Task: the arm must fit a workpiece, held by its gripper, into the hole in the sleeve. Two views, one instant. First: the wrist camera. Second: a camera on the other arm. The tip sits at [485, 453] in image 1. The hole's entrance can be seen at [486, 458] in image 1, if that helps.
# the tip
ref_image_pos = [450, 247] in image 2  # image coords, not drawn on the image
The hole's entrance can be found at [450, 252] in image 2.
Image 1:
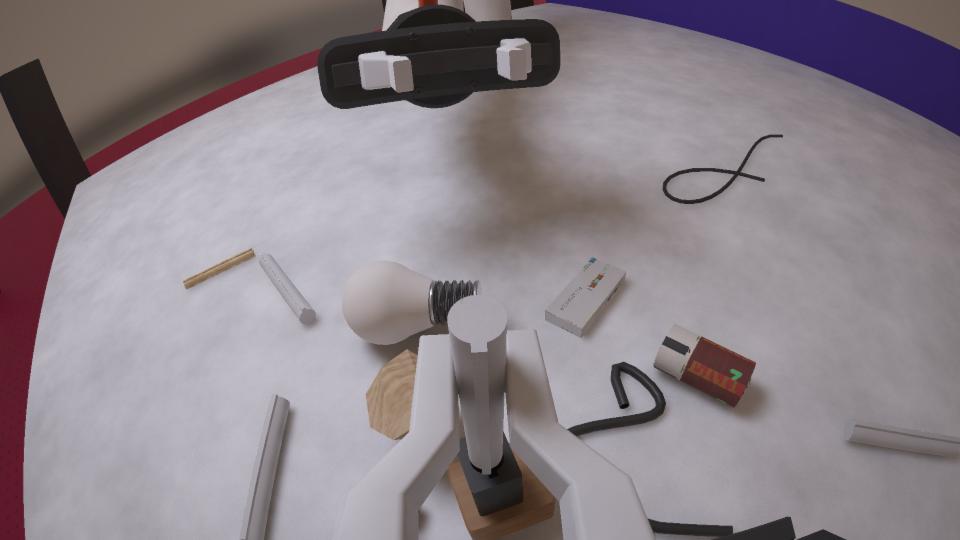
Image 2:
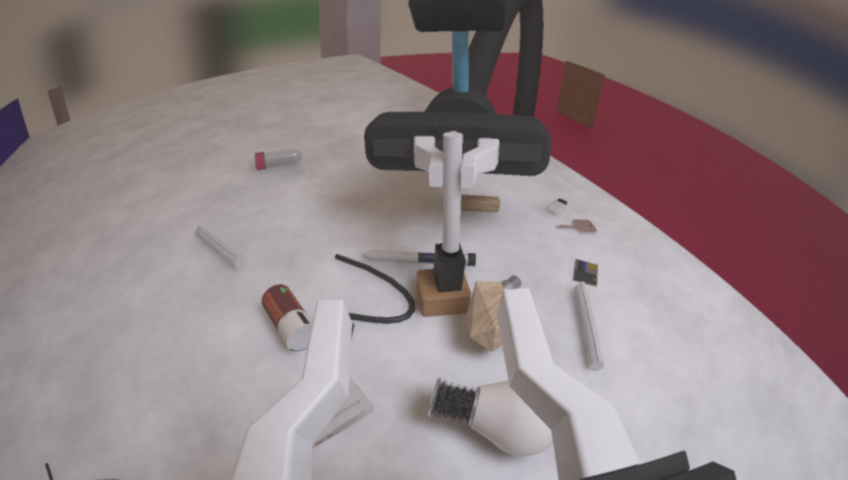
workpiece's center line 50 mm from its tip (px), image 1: [481, 393]
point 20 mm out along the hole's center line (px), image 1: [481, 433]
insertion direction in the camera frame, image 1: [0.10, 0.74, 0.67]
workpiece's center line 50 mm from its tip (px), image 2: [452, 184]
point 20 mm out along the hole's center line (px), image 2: [452, 230]
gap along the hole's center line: 4 mm
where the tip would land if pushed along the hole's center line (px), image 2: [450, 252]
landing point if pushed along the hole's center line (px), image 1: [486, 458]
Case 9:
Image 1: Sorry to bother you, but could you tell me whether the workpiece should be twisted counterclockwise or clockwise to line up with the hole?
Counterclockwise
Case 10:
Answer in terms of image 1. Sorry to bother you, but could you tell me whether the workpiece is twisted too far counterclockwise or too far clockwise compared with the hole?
Clockwise
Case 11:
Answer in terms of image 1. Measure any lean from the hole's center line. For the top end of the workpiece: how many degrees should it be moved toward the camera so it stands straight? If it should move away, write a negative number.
-7°
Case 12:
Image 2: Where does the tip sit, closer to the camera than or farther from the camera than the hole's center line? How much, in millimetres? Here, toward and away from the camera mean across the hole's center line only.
0 mm
